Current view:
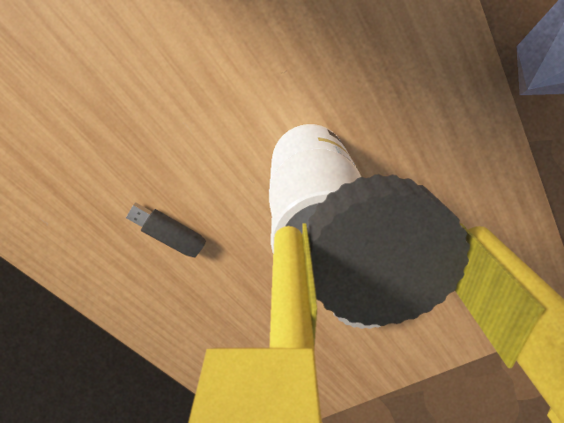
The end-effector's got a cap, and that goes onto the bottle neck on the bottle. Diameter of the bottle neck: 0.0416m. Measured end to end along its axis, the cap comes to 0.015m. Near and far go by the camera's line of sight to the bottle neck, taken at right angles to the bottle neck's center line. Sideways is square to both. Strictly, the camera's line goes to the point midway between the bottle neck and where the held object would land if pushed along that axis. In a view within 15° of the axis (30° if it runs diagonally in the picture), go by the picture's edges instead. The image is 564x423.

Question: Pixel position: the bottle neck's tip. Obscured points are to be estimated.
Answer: (326, 242)
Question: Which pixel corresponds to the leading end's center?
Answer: (373, 240)
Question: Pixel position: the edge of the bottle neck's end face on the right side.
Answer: (379, 226)
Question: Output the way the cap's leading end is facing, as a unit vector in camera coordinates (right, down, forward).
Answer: [0.01, -0.44, 0.90]
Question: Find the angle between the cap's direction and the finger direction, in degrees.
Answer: 3 deg
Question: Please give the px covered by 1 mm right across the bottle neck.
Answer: 2.7
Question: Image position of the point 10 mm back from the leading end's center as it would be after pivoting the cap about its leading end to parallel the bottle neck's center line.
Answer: (382, 258)
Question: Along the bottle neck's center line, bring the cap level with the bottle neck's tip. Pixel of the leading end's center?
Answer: (366, 225)
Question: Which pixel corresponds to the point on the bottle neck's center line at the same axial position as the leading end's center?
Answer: (330, 258)
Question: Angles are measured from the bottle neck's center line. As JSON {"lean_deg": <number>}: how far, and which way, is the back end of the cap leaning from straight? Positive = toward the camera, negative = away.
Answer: {"lean_deg": 3}
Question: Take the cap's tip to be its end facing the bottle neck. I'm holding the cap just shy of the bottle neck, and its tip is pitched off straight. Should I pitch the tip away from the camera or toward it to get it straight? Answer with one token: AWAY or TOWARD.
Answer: TOWARD
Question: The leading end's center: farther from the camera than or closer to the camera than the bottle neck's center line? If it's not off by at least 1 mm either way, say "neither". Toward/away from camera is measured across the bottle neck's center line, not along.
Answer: closer
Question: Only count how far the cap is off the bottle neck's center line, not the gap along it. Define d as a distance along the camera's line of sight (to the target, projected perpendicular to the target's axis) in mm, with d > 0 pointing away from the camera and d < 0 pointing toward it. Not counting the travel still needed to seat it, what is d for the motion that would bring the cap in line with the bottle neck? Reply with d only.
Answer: 2.1
